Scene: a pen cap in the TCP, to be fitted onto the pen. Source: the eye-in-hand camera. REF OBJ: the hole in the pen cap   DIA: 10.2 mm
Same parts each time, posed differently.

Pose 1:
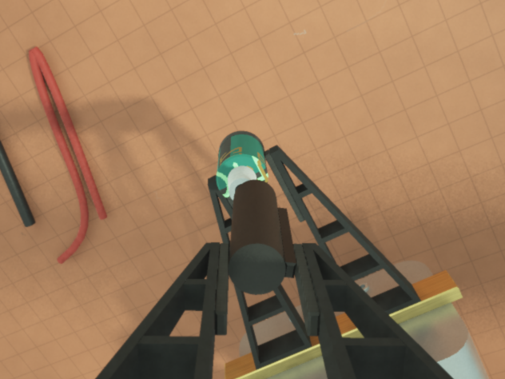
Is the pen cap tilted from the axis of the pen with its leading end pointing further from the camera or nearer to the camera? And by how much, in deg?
0.8° further
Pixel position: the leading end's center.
[254, 199]
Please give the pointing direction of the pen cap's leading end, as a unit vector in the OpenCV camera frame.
[0.04, -0.30, 0.95]

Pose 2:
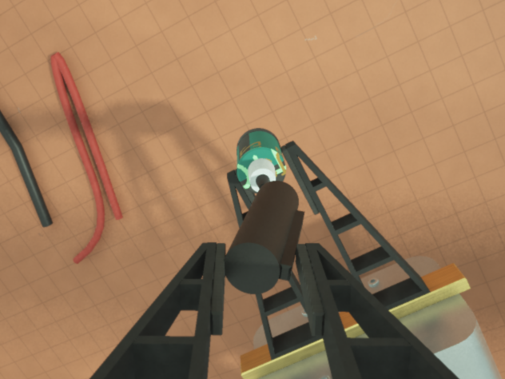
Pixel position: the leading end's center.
[277, 200]
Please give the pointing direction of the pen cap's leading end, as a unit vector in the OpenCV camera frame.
[0.23, -0.29, 0.93]

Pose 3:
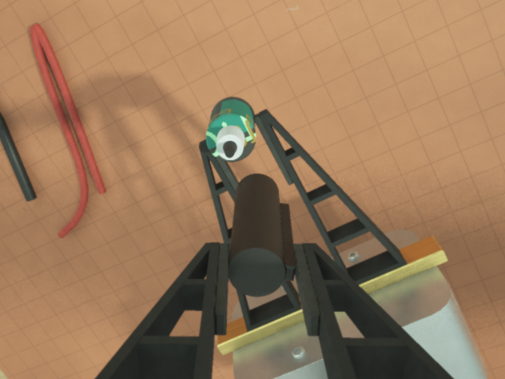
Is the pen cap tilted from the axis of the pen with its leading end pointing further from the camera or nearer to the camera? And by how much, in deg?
3.4° nearer
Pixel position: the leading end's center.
[257, 192]
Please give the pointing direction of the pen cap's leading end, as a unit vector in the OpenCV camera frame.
[0.06, -0.37, 0.93]

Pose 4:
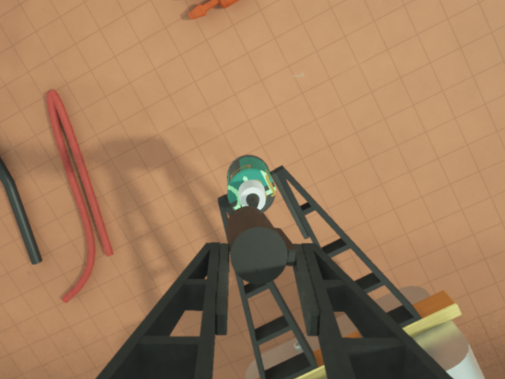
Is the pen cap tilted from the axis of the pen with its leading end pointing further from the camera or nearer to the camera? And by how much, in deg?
8.4° further
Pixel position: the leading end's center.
[247, 226]
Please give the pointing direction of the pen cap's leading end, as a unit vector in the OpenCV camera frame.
[-0.02, -0.03, 1.00]

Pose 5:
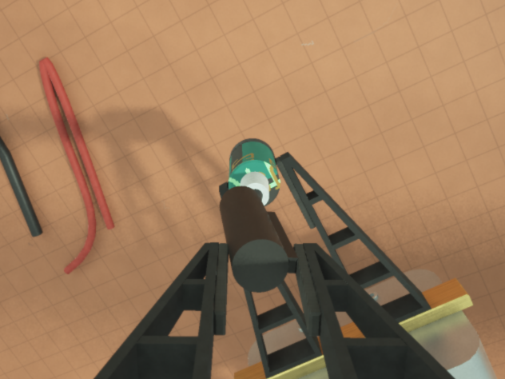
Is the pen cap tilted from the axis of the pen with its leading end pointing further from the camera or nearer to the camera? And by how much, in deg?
2.5° further
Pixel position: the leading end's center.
[240, 205]
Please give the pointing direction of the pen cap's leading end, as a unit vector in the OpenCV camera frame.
[-0.08, -0.24, 0.97]

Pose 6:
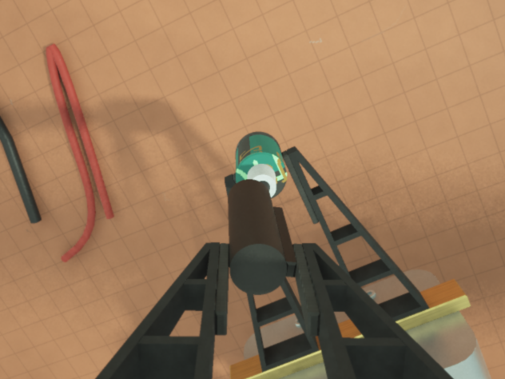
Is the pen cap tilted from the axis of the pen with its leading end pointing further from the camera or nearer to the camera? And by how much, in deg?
1.5° nearer
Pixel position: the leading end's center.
[249, 198]
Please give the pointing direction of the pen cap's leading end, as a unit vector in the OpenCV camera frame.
[-0.01, -0.31, 0.95]

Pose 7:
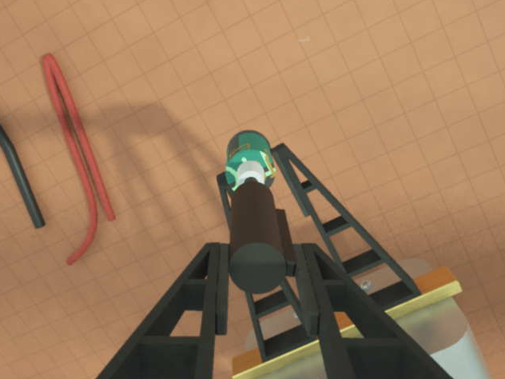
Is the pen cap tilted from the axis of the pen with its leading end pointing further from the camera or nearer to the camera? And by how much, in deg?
0.0°
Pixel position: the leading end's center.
[252, 201]
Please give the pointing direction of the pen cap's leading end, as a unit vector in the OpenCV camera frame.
[0.02, -0.28, 0.96]

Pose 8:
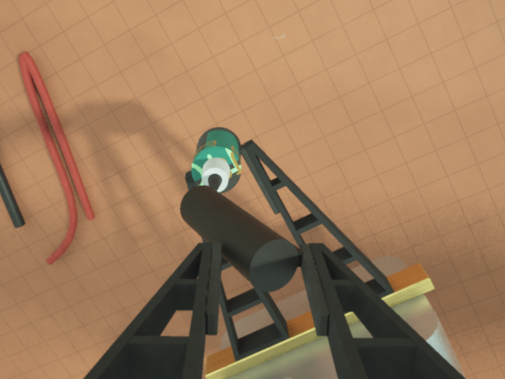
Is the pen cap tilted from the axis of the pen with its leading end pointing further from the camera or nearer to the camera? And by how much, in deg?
5.2° further
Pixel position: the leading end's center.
[199, 205]
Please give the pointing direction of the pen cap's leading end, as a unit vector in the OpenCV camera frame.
[-0.44, -0.25, 0.86]
